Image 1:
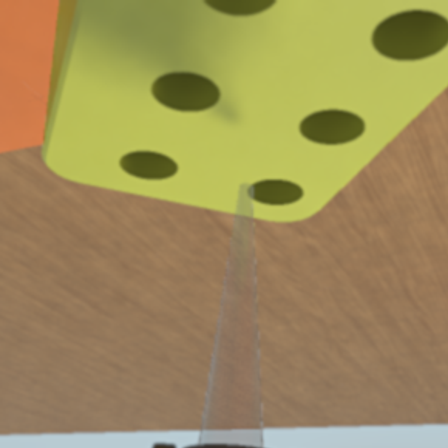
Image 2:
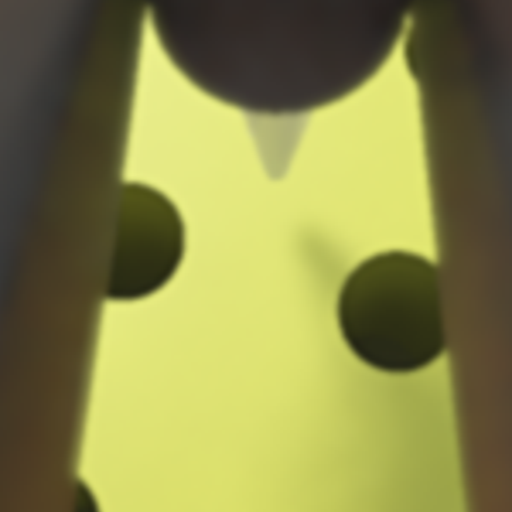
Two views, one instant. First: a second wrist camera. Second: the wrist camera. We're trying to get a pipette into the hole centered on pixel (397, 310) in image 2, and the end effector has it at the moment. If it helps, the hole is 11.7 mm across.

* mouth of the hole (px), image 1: [185, 92]
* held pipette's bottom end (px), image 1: [245, 185]
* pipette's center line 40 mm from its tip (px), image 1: [233, 404]
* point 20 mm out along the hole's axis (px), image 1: [177, 203]
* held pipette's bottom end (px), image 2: [276, 169]
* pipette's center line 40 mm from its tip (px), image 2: [278, 30]
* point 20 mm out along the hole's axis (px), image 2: [412, 267]
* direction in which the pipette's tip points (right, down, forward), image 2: [-0.07, 0.40, 0.91]
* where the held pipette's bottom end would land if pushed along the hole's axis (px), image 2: [275, 196]
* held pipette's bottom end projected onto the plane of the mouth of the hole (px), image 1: [249, 133]
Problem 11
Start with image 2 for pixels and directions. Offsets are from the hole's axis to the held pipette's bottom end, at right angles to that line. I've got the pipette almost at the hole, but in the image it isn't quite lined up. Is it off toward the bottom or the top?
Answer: top
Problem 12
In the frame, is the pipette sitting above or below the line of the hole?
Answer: Above
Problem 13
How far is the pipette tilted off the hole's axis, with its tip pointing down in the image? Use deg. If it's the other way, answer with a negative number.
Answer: 0
